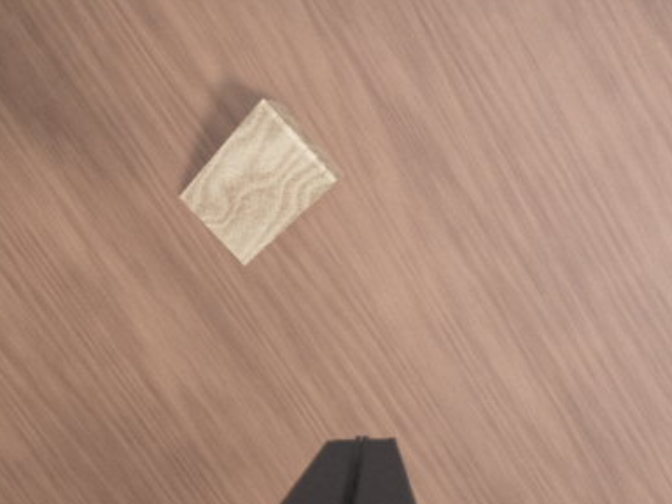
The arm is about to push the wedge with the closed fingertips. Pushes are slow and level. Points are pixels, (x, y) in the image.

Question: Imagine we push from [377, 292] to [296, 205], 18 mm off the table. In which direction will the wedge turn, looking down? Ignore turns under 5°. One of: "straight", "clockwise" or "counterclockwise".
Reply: straight
